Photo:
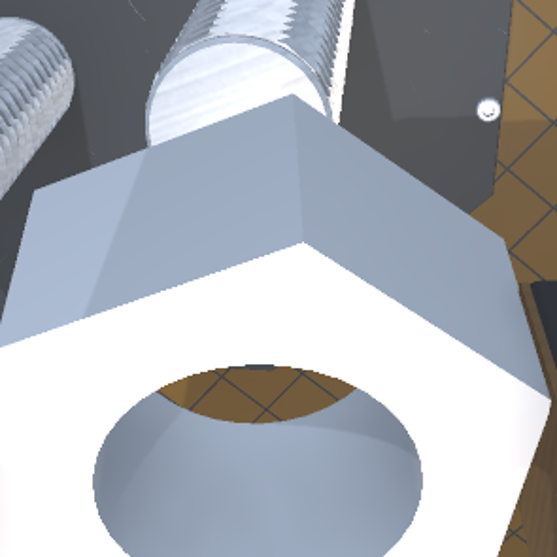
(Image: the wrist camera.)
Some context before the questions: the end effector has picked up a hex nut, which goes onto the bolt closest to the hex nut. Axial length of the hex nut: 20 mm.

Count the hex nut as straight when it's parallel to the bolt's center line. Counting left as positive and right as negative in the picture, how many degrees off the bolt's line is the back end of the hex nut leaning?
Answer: -9°
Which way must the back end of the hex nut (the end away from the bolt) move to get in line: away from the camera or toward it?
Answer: Toward it
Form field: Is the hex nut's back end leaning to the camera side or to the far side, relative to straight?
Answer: The back end leans 8° to the far side.
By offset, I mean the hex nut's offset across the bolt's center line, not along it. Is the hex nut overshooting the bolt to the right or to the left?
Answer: right
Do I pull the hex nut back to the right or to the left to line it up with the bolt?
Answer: left
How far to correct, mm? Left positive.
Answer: 6.8 mm
